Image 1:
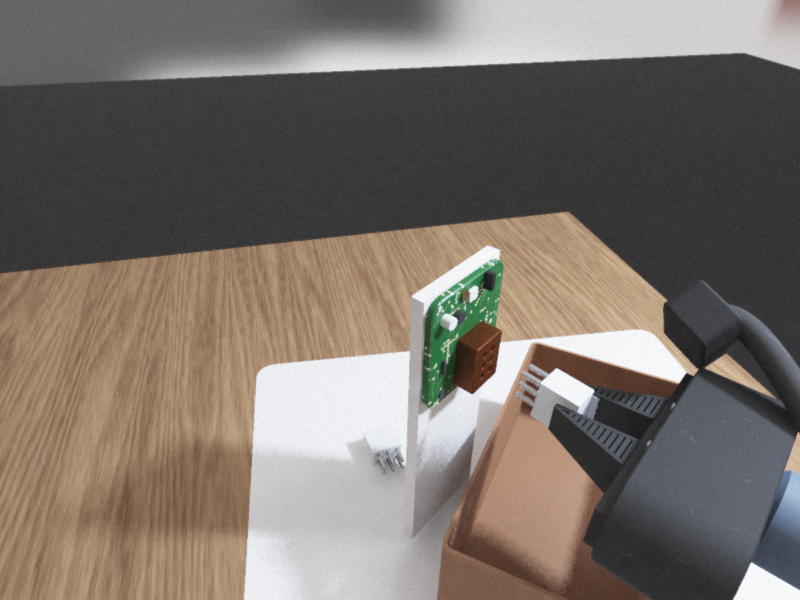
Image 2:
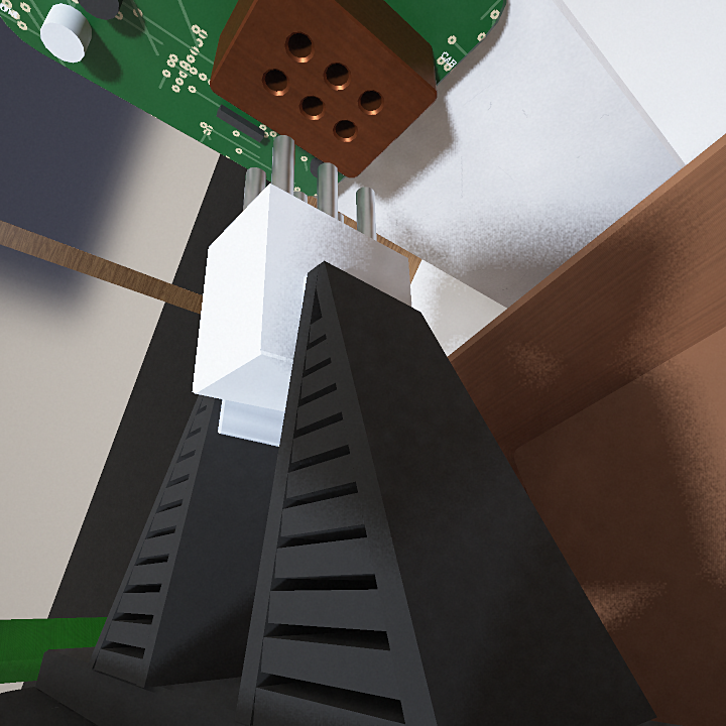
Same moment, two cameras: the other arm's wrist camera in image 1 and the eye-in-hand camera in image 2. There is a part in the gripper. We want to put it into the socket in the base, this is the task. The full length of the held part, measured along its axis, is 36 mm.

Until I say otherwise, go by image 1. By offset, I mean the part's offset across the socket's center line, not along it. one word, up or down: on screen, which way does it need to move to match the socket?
down
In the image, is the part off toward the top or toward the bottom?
Top
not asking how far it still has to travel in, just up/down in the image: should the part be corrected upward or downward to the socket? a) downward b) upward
a
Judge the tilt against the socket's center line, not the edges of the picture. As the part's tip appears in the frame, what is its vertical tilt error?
Tip tilted up
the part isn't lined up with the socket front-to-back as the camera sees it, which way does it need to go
back, away from the camera
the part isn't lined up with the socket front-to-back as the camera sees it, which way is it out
forward, toward the camera
